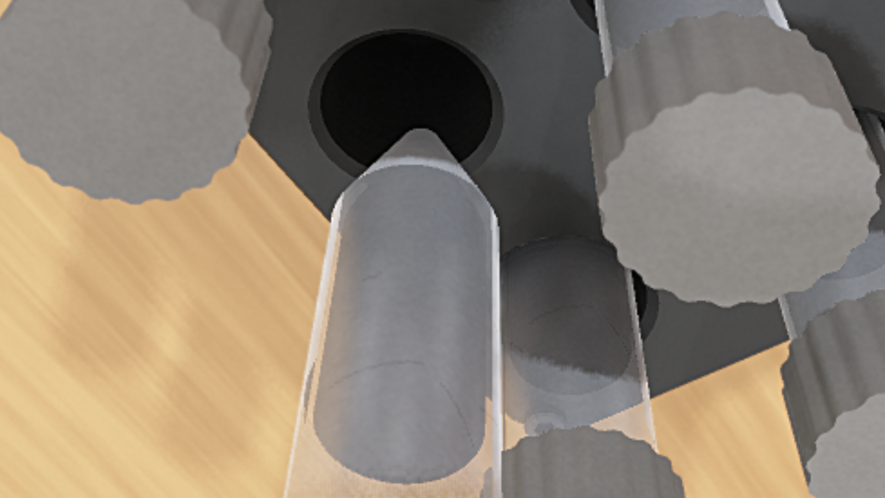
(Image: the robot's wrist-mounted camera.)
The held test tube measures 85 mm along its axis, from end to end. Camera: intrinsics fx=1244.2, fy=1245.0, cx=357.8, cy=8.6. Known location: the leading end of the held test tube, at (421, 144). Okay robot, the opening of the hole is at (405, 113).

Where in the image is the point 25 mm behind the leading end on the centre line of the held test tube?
(410, 272)
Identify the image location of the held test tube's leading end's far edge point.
(419, 159)
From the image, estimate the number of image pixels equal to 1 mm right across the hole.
7.4
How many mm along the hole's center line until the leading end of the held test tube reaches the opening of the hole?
6.7 mm
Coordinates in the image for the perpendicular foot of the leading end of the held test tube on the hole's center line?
(402, 142)
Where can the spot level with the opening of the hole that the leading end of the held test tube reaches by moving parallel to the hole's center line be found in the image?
(423, 115)
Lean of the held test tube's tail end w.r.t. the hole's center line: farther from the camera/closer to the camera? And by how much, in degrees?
0°
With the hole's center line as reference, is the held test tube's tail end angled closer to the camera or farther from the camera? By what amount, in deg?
0°
